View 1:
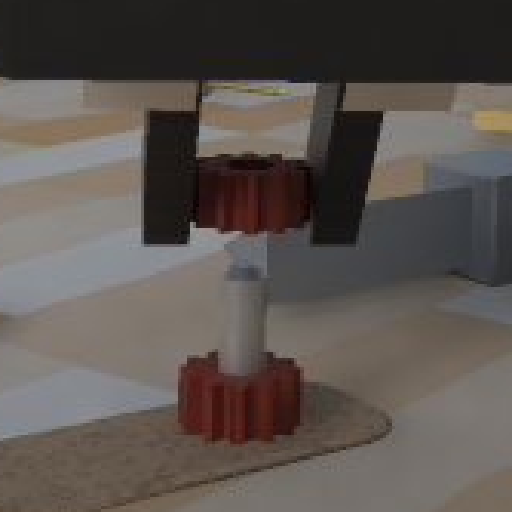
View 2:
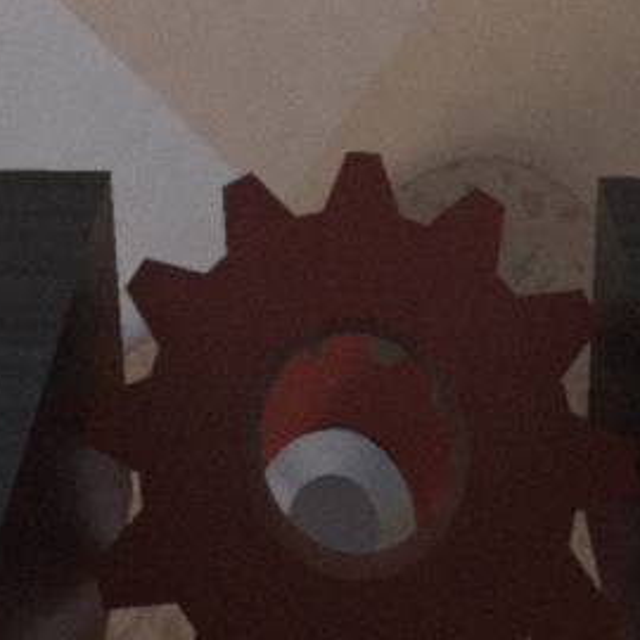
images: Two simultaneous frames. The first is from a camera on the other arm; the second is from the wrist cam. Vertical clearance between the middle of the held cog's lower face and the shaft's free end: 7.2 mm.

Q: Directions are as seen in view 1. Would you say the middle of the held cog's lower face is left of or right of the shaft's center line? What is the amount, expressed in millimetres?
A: Right, 0.9 mm
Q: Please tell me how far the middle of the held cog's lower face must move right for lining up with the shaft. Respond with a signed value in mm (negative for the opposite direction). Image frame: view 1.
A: -0.9
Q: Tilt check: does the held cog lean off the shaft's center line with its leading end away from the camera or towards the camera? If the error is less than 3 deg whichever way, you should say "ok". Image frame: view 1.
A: ok
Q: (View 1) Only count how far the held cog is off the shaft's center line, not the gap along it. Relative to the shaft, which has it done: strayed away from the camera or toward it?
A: away
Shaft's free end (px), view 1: (243, 264)
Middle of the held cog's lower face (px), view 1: (249, 220)
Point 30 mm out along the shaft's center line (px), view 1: (247, 104)
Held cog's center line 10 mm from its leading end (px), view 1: (250, 168)
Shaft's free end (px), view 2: (332, 528)
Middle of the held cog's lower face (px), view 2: (354, 438)
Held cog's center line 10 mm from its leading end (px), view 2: (354, 442)
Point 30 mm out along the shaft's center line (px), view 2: (317, 606)
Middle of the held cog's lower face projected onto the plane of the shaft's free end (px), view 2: (354, 436)
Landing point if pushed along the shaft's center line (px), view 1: (248, 258)
